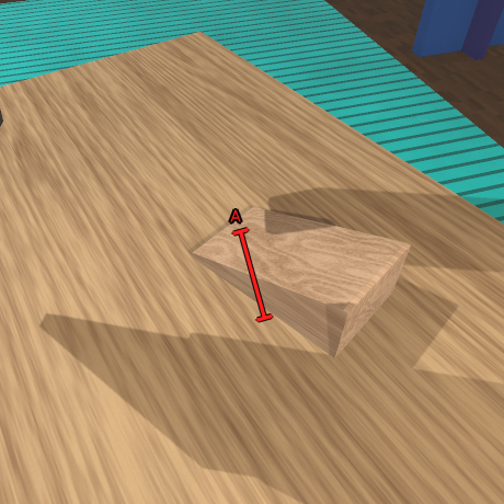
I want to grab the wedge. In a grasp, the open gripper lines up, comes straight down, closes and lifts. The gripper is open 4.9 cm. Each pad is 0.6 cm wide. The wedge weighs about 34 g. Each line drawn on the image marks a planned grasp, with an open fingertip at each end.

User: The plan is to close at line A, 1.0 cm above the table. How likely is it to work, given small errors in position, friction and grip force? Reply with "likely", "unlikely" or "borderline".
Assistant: unlikely
